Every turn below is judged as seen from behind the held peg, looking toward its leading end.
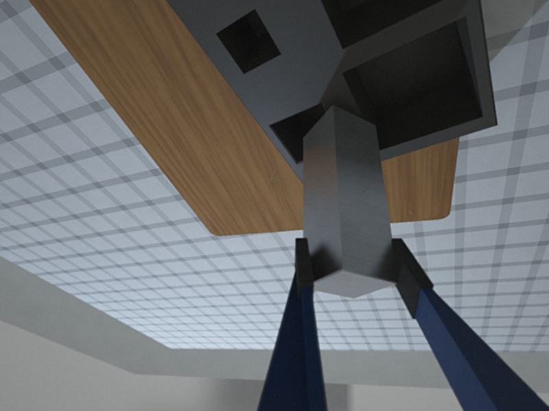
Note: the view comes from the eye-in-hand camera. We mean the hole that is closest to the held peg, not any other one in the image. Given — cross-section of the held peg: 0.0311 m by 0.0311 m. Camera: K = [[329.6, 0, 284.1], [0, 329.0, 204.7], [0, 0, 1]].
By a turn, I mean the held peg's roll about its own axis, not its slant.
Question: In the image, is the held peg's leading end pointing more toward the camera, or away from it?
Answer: away
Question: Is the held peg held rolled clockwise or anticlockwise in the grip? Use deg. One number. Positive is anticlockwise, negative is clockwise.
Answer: -28
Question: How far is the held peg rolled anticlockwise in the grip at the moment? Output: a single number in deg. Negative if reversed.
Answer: -28
